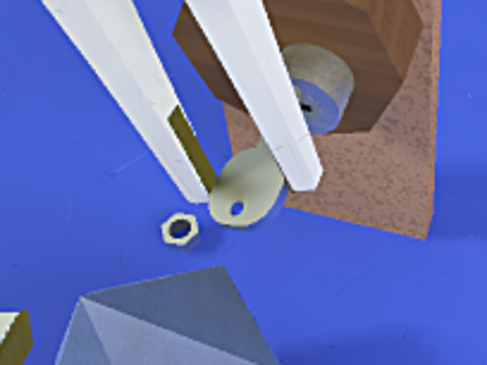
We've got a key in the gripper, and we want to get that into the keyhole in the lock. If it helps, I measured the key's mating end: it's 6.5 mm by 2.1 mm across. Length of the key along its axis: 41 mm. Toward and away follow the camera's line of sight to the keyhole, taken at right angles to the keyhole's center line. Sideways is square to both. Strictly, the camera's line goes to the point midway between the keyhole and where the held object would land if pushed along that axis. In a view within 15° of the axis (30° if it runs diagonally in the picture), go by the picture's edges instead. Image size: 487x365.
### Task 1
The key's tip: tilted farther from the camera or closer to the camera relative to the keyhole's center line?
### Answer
closer
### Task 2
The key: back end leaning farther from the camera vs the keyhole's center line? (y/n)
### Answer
yes
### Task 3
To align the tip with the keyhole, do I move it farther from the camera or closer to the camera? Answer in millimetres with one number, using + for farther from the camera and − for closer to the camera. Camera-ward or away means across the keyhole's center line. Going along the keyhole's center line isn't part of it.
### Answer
9.2
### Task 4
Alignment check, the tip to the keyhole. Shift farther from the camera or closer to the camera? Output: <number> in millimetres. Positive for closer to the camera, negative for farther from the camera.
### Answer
-9.2
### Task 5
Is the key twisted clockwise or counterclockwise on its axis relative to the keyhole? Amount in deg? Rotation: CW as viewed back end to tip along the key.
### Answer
Can't tell exactly from this view: somewhere between 13 degrees counterclockwise and 54 degrees counterclockwise. A closer look or another angle would help.
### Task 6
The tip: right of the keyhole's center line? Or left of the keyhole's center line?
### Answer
left
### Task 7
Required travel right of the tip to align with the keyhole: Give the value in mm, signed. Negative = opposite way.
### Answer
3.0
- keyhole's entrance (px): [299, 106]
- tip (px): [296, 88]
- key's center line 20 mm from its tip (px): [266, 153]
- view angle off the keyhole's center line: 54 degrees
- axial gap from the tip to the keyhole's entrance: 1.6 mm
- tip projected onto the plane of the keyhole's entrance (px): [298, 83]
